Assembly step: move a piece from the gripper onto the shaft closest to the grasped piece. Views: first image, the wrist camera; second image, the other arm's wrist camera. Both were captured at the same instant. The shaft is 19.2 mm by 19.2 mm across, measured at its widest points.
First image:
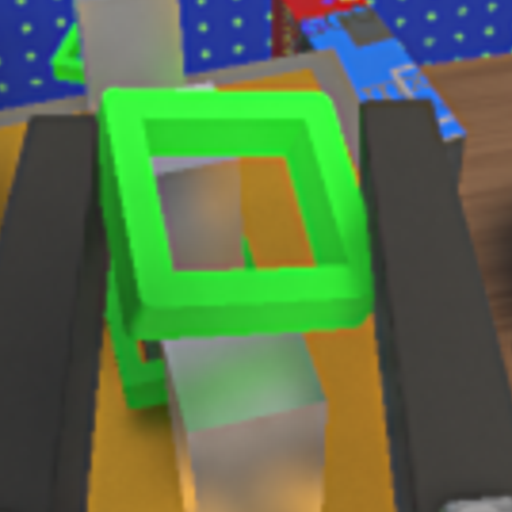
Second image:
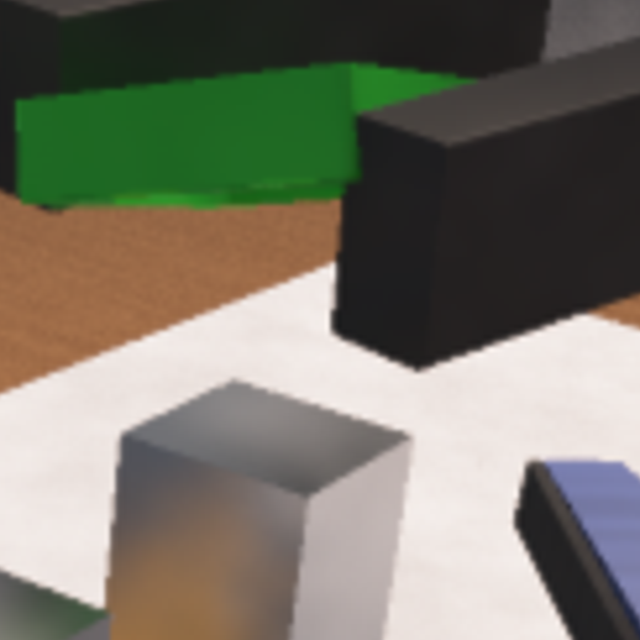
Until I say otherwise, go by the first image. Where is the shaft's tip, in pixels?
(239, 361)
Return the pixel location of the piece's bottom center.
(224, 228)
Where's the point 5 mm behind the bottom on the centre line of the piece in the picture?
(235, 206)
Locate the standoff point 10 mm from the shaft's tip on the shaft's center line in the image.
(237, 318)
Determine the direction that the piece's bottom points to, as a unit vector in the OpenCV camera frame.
[-0.28, 0.66, 0.69]
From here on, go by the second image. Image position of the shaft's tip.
(268, 434)
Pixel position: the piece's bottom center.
(272, 196)
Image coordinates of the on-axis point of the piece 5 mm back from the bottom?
(270, 135)
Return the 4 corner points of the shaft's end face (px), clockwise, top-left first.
(119, 433), (233, 378), (415, 435), (309, 497)
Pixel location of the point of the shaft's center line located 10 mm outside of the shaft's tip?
(281, 328)
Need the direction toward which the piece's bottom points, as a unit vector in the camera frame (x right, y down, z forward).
[0.04, 1.00, 0.07]
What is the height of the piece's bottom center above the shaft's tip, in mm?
23.0 mm
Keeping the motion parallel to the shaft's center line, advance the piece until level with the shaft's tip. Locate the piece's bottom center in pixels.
(242, 448)
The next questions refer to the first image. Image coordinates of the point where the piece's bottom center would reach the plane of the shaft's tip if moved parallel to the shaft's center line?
(231, 335)
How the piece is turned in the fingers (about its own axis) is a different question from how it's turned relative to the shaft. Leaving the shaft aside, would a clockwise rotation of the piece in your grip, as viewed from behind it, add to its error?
No
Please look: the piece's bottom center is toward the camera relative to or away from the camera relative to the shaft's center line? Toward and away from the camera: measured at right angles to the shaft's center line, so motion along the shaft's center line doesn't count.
away
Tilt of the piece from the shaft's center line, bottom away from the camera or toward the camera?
away
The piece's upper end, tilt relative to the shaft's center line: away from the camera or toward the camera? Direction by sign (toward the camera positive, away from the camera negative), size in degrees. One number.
8.6
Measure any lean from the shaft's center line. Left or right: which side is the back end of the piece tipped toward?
Right
